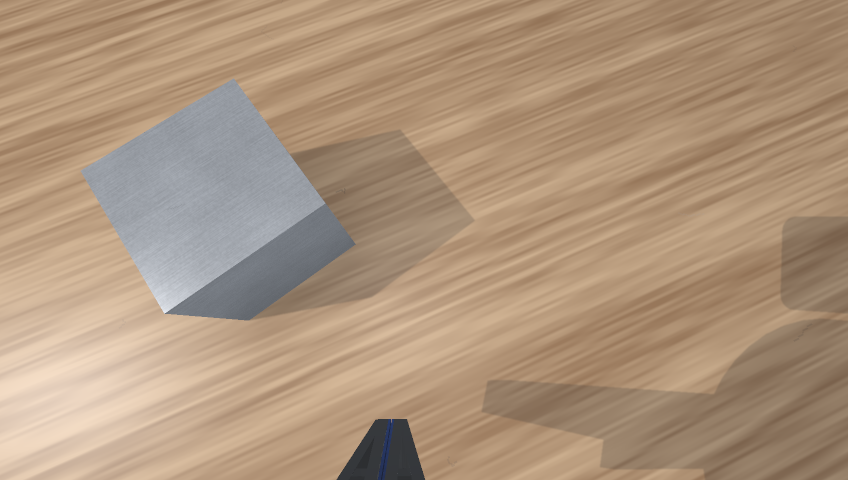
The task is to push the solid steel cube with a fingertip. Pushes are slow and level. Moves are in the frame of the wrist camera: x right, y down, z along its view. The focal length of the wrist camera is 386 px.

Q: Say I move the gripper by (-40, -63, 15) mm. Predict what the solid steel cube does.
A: It slides, and turns counterclockwise by about 15° (seen from above).

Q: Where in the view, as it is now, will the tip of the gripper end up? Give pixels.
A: (268, 213)

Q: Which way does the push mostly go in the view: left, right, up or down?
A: up

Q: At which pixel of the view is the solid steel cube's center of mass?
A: (242, 214)

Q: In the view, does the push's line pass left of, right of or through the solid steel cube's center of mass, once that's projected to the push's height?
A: Right of it

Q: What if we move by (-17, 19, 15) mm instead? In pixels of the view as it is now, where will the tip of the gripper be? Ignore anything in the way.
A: (341, 474)
